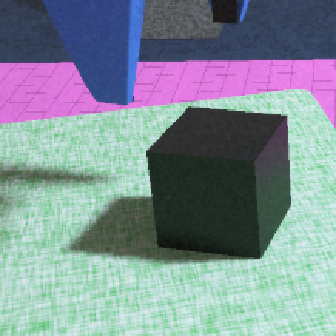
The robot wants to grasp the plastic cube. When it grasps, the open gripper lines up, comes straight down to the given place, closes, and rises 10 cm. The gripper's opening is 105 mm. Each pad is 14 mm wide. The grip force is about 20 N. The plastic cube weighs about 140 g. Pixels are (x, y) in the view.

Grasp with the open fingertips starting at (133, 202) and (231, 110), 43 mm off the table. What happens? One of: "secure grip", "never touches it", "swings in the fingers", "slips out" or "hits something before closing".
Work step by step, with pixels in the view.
Way in: clear.
The fingers overlap it by 10 mm from their tips.
Width at the pads: 54 mm
Once gripped, the pads press on it about 5° from head-on.
Weight: about 140 g
Center of mass: (223, 180), 16 mm horizontally from the middle of where it's gripped
The pads can hold that.
Answer: secure grip
